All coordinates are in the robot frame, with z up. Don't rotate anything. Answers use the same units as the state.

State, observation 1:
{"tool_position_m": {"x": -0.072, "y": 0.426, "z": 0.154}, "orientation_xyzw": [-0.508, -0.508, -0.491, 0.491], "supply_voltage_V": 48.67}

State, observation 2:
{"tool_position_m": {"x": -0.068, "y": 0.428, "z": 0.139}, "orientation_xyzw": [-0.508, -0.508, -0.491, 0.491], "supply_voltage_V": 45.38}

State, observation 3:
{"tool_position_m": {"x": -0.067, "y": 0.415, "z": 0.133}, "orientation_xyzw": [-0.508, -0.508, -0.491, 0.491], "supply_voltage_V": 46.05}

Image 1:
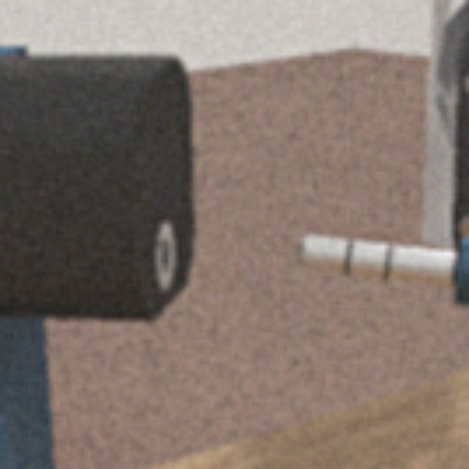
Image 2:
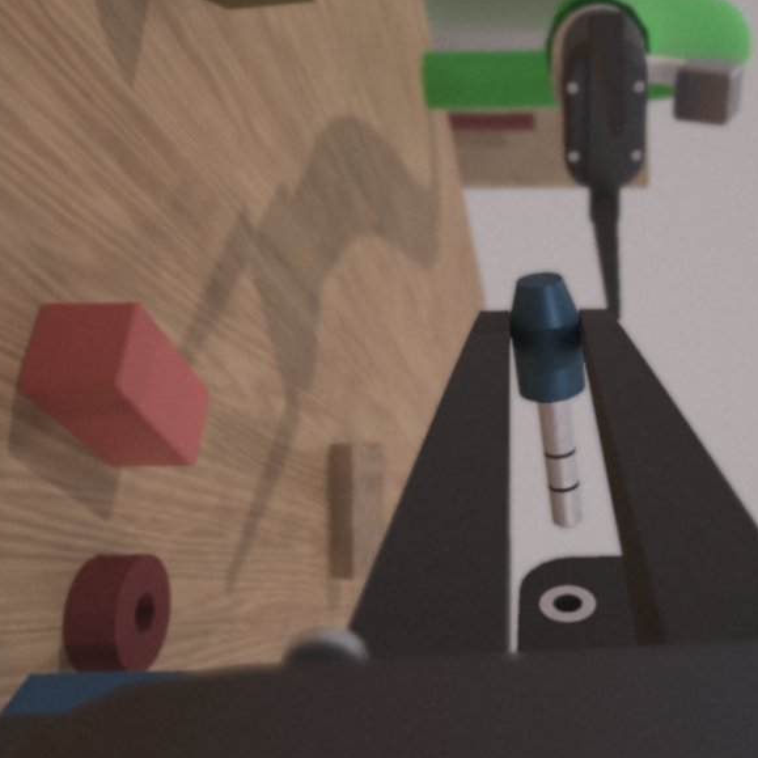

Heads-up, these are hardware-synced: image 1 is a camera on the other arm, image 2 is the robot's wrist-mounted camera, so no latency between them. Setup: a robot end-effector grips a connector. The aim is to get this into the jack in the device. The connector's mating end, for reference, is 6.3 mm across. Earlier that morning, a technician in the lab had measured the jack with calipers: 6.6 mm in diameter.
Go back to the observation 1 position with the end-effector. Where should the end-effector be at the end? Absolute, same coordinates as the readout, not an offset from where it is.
{"x": -0.072, "y": 0.426, "z": 0.154}
